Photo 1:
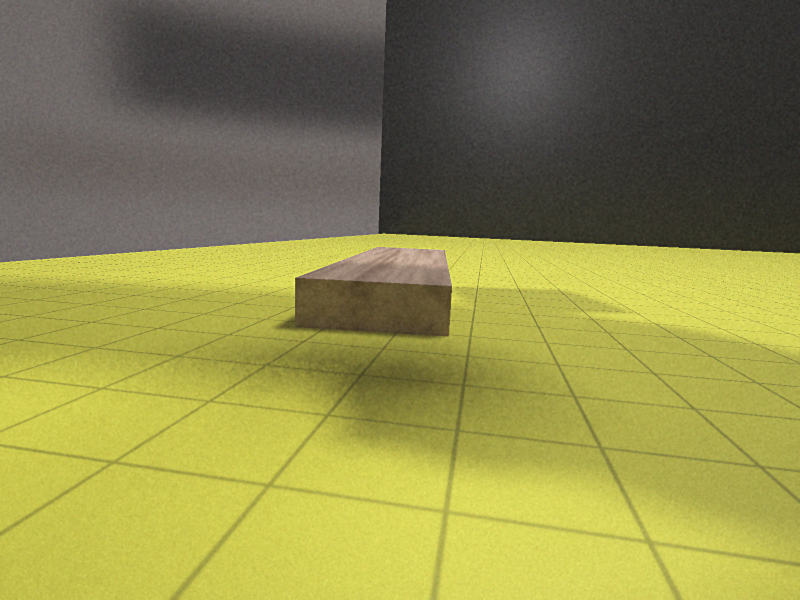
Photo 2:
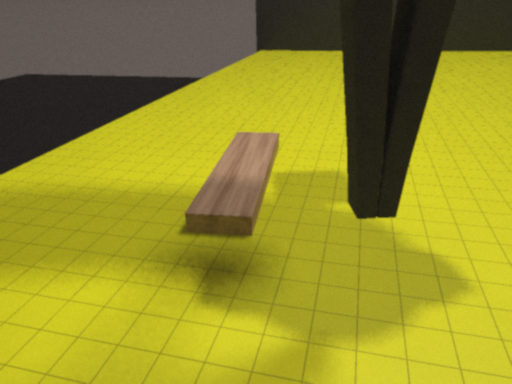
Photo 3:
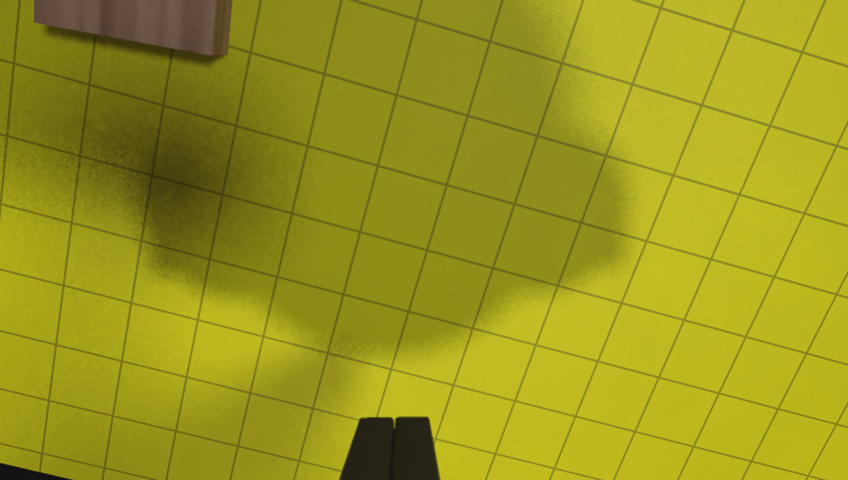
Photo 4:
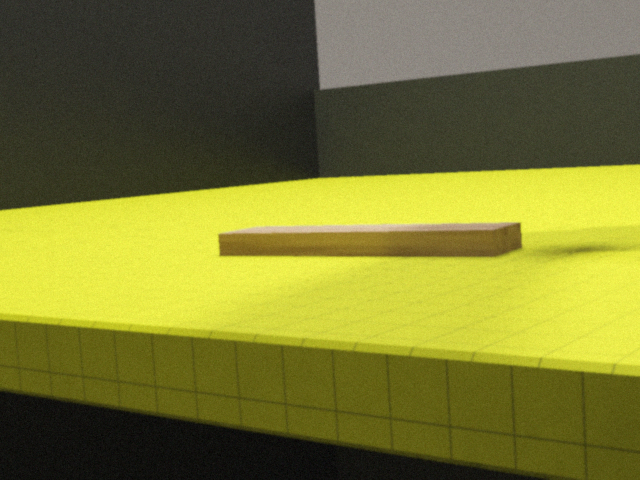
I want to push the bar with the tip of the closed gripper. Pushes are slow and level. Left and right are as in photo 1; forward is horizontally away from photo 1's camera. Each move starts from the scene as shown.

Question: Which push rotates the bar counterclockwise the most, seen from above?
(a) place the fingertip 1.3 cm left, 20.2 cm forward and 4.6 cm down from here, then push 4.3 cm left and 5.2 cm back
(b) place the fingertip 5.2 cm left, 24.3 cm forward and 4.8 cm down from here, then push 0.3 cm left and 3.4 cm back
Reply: (a)

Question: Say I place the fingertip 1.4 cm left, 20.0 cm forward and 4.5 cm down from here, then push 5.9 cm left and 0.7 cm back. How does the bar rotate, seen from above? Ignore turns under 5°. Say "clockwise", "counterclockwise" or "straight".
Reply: counterclockwise

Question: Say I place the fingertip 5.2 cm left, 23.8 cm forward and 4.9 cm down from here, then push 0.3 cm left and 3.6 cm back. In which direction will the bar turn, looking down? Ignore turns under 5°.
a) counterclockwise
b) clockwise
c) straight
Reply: c
